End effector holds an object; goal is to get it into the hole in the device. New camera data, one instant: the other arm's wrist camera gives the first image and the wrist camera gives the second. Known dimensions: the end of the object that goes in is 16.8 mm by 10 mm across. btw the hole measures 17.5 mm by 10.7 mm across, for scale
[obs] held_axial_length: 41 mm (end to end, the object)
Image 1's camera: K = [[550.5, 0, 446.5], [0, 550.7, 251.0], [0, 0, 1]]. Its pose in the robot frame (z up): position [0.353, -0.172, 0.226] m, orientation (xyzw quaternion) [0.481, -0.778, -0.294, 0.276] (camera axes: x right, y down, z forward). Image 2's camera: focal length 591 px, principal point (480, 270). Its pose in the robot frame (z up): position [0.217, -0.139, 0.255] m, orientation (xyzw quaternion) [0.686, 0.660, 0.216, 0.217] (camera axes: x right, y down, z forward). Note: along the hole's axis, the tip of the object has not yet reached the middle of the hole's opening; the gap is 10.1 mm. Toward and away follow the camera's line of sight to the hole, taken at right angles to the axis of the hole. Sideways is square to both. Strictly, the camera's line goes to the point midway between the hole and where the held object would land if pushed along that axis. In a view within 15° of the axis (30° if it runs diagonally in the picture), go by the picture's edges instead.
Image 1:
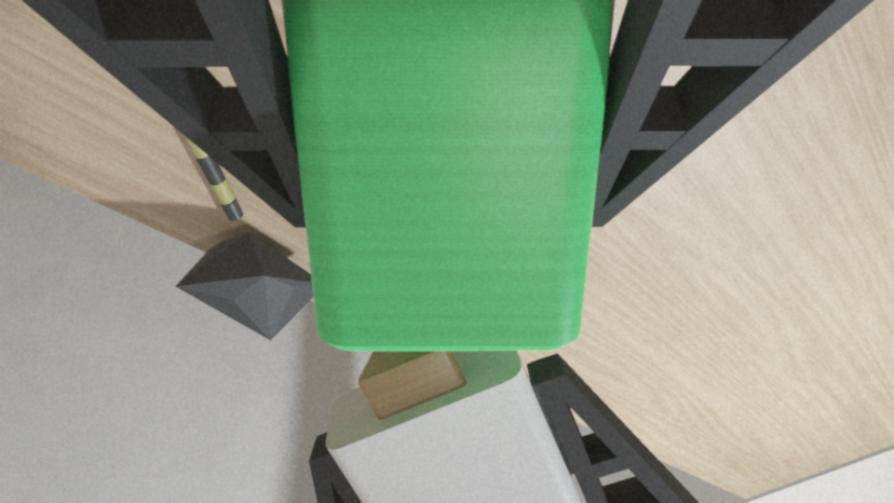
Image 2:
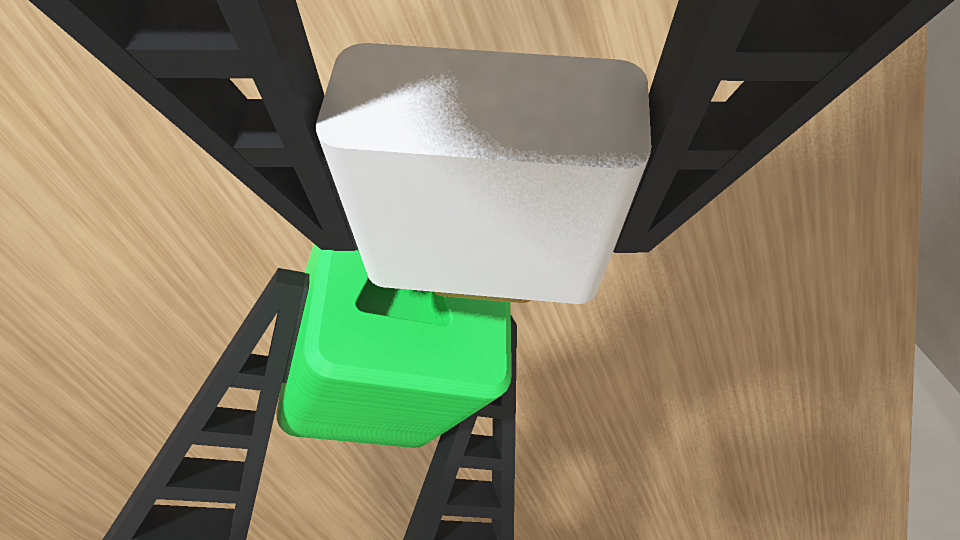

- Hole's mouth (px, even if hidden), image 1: (465, 299)
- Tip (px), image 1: (401, 349)
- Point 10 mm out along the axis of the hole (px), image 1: (464, 351)
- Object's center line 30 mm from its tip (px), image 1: (466, 472)
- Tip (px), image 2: (484, 275)
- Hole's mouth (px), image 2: (406, 291)
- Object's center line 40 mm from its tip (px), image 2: (485, 109)
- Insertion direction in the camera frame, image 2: [-0.38, 0.44, 0.81]
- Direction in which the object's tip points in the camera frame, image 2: [0.00, 0.48, 0.88]
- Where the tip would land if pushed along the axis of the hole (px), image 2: (463, 298)
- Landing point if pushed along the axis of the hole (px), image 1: (399, 297)

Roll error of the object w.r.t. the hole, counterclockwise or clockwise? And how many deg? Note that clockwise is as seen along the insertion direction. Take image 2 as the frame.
Clockwise, 5°

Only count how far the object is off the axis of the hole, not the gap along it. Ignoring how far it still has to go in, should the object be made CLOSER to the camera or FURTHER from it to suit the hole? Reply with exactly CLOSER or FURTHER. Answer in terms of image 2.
CLOSER

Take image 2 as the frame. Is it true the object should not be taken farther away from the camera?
Yes

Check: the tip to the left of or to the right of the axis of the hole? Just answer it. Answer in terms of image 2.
Right

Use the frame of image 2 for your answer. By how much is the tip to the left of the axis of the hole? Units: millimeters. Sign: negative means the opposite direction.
-9.0

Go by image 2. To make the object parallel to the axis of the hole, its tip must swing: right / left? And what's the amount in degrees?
Left, 19°

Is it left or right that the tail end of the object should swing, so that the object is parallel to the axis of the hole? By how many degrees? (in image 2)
Right, 19°

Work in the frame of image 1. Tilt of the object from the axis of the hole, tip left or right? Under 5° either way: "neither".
Left
